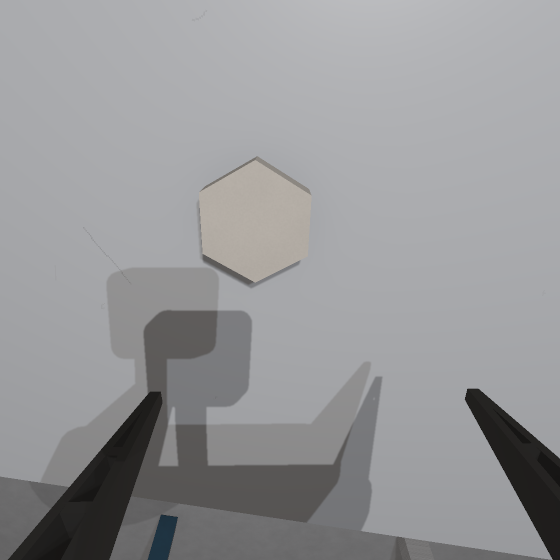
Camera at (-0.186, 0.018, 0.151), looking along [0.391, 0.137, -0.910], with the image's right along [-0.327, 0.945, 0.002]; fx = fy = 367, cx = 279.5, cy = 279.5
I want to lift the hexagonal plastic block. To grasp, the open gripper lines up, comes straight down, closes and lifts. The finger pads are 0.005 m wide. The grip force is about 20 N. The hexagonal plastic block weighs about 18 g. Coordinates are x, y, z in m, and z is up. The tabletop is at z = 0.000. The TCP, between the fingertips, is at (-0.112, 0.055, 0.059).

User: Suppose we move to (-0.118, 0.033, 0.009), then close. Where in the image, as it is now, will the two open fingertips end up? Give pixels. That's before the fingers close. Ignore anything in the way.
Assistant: (148, 289) and (374, 287)

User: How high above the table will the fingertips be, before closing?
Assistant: 0.009 m

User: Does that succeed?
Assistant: No
